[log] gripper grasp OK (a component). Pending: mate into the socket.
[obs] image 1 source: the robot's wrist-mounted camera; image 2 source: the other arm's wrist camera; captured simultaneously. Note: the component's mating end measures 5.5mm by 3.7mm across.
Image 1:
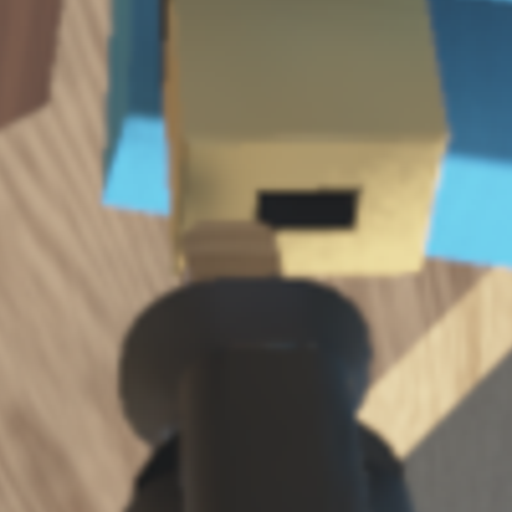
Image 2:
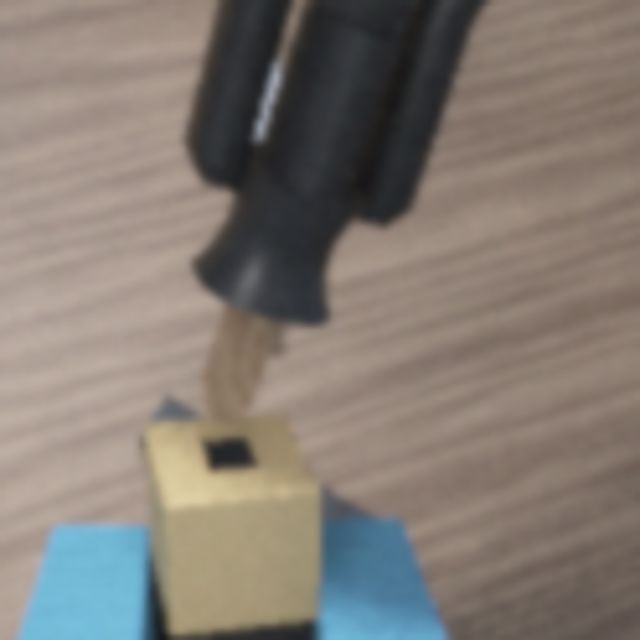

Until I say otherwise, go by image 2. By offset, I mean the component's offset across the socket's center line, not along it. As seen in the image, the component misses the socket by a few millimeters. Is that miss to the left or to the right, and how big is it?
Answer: To the left, 0.9 mm
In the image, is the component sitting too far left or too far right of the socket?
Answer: Left
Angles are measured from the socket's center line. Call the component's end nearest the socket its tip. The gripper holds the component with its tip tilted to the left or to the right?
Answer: The tip is tilted to the left.
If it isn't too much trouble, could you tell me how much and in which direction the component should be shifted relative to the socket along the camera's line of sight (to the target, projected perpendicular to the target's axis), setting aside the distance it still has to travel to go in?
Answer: 4.9 mm toward the camera
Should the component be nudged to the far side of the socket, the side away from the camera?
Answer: No
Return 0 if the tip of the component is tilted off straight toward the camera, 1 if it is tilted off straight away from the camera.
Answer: 0
